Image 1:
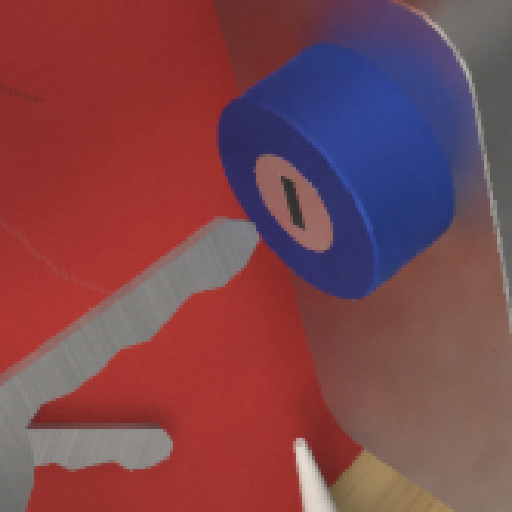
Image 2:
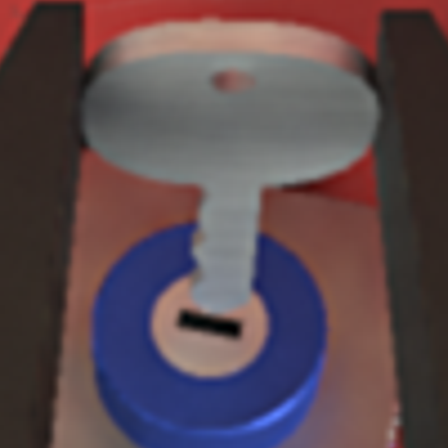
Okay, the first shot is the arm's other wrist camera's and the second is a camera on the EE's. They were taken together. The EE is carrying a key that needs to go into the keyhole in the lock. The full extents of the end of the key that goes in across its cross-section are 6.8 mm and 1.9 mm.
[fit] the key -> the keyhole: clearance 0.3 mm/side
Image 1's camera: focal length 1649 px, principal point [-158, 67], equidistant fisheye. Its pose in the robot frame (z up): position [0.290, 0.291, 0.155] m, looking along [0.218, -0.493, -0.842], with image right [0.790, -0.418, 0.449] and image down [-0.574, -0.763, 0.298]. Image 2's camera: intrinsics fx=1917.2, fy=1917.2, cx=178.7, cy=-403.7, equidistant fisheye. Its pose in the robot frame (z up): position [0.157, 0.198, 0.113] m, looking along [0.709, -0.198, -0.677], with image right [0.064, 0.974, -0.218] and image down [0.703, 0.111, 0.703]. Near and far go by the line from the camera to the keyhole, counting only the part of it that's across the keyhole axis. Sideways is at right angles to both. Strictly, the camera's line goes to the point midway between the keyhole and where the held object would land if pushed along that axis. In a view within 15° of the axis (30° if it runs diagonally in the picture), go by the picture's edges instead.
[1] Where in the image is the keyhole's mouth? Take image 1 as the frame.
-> [293, 203]
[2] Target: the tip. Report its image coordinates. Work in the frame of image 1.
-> [251, 229]
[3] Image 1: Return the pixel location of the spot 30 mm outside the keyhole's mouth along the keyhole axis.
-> [86, 356]
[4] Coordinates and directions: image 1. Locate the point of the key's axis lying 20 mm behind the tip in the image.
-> [113, 332]
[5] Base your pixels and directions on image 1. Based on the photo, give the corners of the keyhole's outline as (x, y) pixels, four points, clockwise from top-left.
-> [279, 174], [294, 181], [307, 232], [293, 224]
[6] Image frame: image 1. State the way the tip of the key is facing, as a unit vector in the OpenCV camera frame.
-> [0.81, -0.52, 0.27]
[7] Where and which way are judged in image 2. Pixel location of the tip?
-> [217, 304]
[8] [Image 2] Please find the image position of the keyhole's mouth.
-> [209, 324]
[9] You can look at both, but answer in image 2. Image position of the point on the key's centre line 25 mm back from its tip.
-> [223, 211]
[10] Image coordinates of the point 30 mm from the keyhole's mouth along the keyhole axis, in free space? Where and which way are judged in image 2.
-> [217, 212]
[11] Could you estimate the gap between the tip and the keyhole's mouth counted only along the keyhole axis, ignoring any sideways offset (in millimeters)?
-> 6.2
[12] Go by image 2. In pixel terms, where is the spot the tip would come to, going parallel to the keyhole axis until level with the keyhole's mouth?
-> [215, 325]
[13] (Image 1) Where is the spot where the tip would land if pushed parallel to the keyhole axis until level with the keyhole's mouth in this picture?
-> [292, 198]
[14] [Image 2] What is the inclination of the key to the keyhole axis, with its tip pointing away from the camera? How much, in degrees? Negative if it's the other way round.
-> +1
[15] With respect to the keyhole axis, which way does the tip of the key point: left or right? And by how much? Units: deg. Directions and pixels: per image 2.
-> 0°
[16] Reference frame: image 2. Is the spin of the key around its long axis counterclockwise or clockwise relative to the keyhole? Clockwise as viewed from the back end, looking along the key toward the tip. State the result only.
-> Counterclockwise
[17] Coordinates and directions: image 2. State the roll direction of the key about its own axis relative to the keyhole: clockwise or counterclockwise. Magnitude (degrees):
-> 11° counterclockwise
